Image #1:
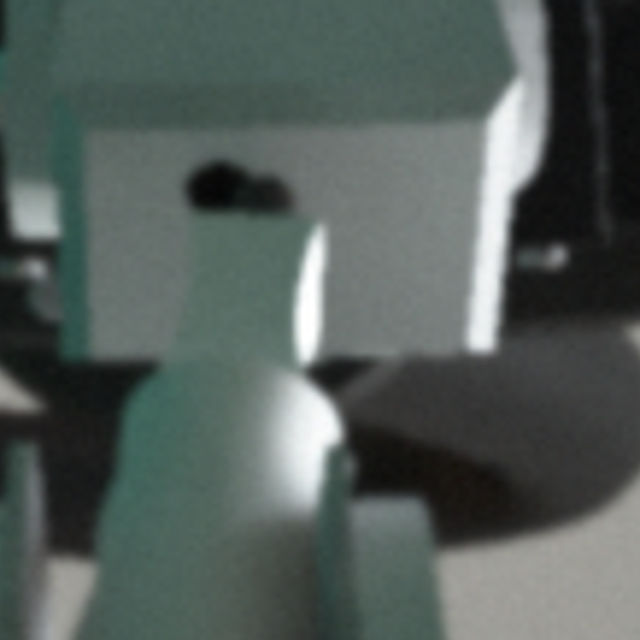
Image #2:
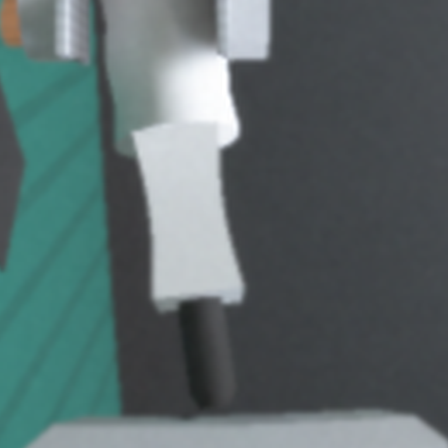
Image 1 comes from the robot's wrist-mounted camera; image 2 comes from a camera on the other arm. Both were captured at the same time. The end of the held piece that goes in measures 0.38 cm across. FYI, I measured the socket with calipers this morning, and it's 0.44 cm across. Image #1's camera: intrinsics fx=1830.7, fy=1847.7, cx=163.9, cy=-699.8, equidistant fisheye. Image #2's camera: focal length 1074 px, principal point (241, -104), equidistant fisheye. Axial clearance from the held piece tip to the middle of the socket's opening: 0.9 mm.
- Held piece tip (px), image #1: (266, 191)
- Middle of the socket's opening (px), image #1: (219, 189)
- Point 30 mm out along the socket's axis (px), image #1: (232, 544)
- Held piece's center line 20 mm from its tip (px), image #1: (236, 396)
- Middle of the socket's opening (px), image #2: (180, 418)
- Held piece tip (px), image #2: (215, 407)
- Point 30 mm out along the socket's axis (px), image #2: (175, 69)
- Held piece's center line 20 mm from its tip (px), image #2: (182, 177)
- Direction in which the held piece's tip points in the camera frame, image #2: [0.15, 0.87, -0.48]
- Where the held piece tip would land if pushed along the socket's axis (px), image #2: (215, 418)
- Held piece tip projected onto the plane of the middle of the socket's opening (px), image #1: (266, 182)
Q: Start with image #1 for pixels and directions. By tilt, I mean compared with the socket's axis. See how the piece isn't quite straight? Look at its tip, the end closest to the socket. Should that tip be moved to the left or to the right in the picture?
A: Left
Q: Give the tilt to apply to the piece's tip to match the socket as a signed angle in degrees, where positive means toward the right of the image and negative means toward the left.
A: -6.7°
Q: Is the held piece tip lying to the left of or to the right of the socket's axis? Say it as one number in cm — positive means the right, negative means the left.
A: 0.29
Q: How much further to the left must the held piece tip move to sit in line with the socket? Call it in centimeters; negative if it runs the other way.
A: 0.29
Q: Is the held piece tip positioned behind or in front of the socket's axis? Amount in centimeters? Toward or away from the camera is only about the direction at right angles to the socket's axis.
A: In front, 0.04 cm
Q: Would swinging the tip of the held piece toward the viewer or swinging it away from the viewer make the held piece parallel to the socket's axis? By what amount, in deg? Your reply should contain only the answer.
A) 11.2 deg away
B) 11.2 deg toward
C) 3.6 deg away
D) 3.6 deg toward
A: D
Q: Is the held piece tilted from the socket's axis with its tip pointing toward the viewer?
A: No
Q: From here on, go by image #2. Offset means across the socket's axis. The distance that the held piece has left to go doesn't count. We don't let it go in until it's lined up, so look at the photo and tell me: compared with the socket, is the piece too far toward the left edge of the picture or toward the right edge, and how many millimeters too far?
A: Toward the right edge, 2.9 mm
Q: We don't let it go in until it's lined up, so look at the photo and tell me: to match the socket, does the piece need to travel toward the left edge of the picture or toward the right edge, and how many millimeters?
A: Toward the left edge, 2.9 mm
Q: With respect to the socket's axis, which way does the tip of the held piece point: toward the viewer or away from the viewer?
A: Toward
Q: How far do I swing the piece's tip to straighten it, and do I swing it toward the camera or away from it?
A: 3.3°, away from the camera
